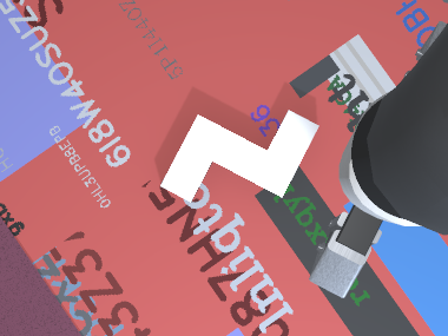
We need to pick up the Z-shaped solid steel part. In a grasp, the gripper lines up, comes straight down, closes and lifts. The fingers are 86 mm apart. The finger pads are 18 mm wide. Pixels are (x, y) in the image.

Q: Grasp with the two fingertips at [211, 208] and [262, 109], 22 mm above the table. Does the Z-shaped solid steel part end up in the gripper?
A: No.
